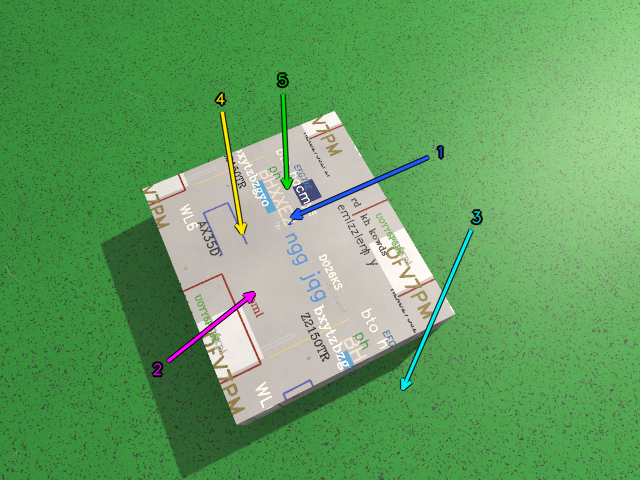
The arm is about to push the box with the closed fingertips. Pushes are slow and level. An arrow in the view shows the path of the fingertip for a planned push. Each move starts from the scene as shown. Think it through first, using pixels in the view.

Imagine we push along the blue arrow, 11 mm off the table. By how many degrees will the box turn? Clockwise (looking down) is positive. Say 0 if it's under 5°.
Center of mass: (292, 258)
Path: (427, 157) to (292, 217)
Looking along the push, its line passes 22 mm right of the center of mass.
Pushing on the right turns it counterclockwise.
Answer: -24

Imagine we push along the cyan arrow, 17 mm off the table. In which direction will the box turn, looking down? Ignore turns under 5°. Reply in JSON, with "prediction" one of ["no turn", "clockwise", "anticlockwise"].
Center of mass: (292, 258)
Path: (470, 230) to (403, 388)
Looking along the push, its line passes 74 mm left of the center of mass.
Pushing on the left turns it clockwise.
Answer: {"prediction": "clockwise"}
